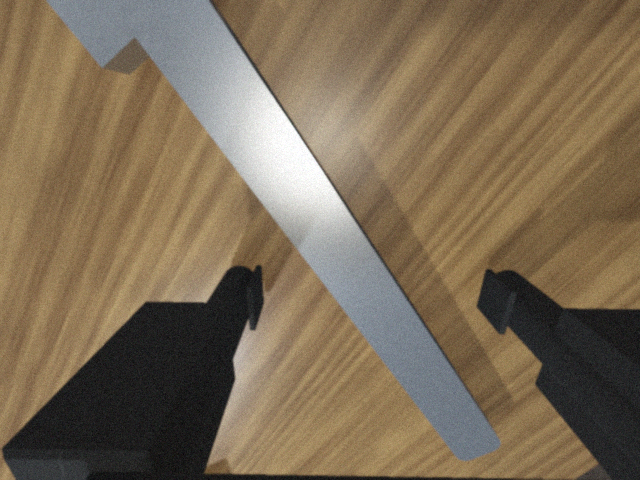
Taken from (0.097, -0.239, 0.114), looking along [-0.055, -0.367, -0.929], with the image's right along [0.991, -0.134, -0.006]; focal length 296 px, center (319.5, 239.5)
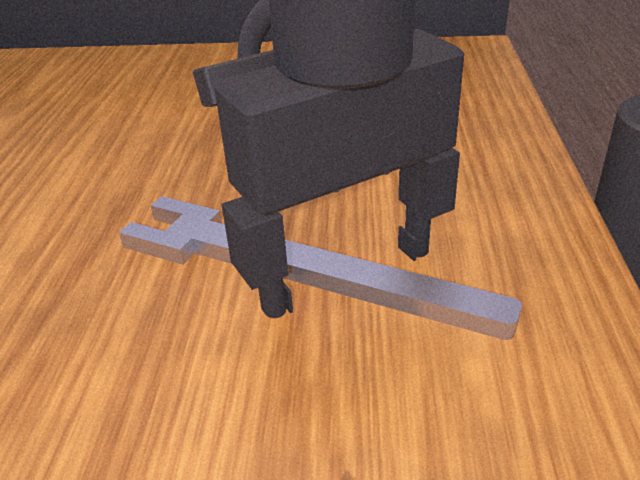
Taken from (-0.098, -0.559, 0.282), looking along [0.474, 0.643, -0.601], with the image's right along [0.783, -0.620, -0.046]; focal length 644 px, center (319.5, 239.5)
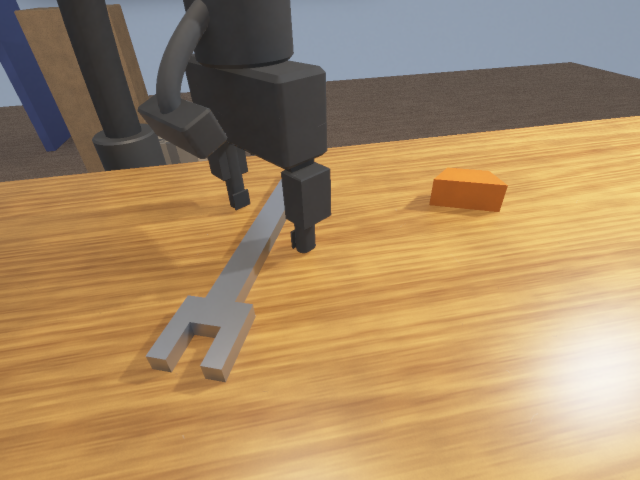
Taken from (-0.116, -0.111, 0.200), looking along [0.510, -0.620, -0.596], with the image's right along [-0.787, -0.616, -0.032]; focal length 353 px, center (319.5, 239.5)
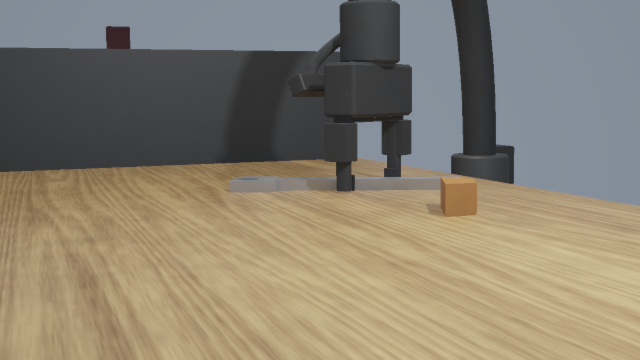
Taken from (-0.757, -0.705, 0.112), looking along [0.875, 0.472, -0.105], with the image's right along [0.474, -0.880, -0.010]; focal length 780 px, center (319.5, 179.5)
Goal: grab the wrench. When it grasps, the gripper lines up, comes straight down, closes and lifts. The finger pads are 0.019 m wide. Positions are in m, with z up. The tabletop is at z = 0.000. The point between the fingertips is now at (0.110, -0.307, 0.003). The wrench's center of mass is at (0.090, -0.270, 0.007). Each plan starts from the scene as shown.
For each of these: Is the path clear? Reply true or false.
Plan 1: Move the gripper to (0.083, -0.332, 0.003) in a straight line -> false
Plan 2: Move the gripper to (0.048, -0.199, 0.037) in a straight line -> true
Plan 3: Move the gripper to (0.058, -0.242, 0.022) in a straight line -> true
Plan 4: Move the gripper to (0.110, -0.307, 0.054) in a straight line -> true
